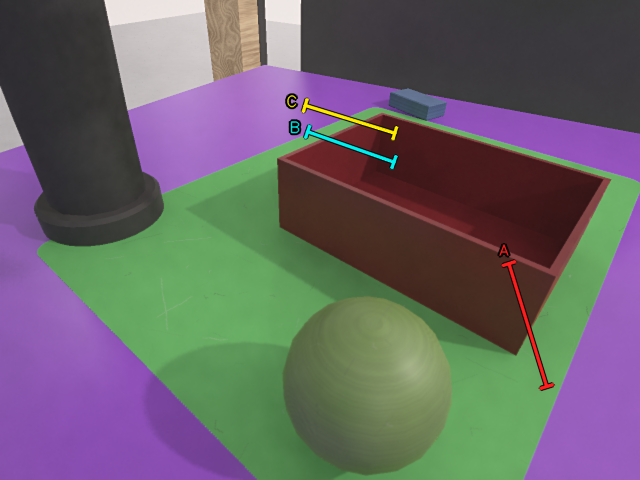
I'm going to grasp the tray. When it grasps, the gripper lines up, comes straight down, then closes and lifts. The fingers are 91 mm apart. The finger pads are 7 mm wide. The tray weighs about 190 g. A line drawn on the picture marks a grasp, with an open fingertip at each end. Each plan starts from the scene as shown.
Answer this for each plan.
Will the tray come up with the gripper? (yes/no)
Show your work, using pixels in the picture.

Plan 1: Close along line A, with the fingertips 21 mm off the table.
Open fingertips: (546, 386) and (508, 263)
Way in: clear.
The fingers overlap it by 39 mm from their tips.
Width at the pads: 23 mm
Once gripped, the pads press on it about 20° from head-on.
Weight: about 190 g
Center of mass: (430, 215), 110 mm horizontally from the middle of where it's gripped
The pads can hold that.
Answer: yes

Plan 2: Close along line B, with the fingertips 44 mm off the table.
Open fingertips: (307, 131) and (393, 162)
Way in: clear.
The fingers overlap it by 15 mm from their tips.
Width at the pads: 3 mm
Once gripped, the pads press on it head-on.
Weight: about 190 g
Center of mass: (430, 215), 93 mm horizontally from the middle of where it's gripped
The pads can hold that.
Answer: yes
